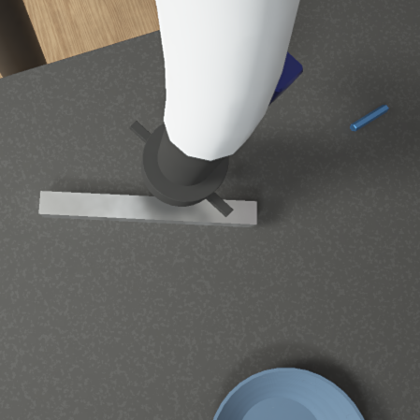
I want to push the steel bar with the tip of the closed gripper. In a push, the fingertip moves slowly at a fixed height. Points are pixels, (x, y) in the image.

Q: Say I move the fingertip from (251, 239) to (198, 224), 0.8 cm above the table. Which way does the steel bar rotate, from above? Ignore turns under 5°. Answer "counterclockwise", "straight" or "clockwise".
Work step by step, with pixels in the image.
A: In the image, it goes mostly left.
The center of mass is at (147, 209).
The push's line passes through the center of mass.
Pushing left, through the center of mass, slides it with almost no turn.
Answer: straight
